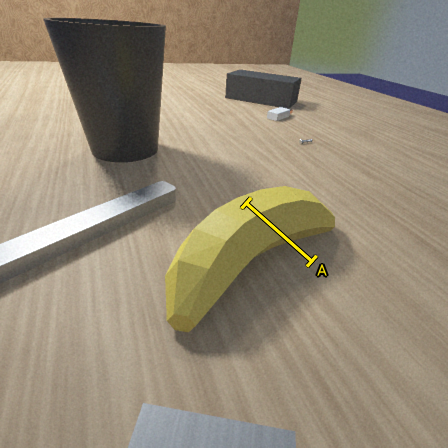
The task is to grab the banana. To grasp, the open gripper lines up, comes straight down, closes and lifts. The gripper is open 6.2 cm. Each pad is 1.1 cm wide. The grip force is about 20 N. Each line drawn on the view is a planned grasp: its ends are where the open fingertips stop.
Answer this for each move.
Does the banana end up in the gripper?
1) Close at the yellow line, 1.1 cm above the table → Yes
